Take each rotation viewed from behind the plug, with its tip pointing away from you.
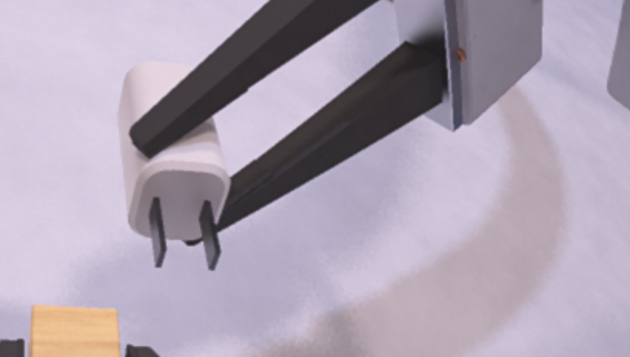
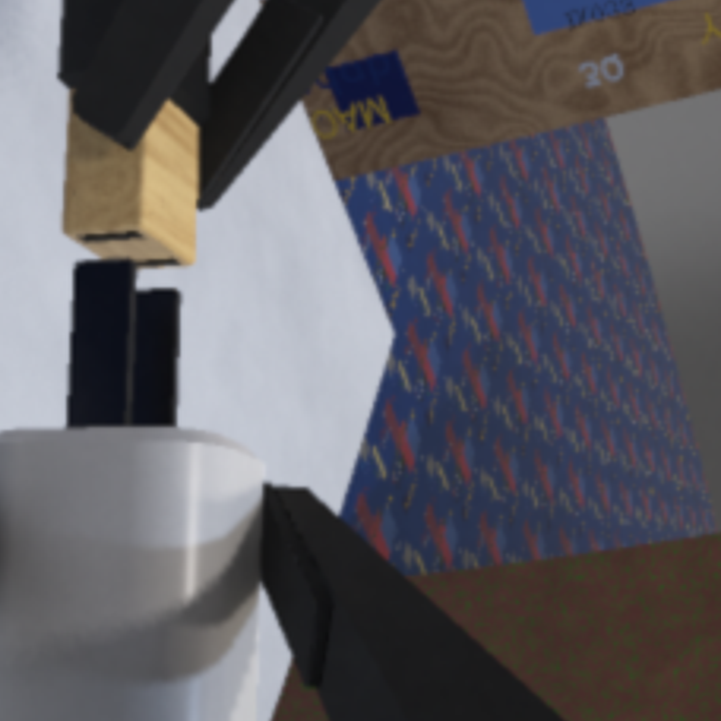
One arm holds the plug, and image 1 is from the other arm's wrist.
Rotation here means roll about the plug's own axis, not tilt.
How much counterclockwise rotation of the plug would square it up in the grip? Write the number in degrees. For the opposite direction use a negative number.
-29
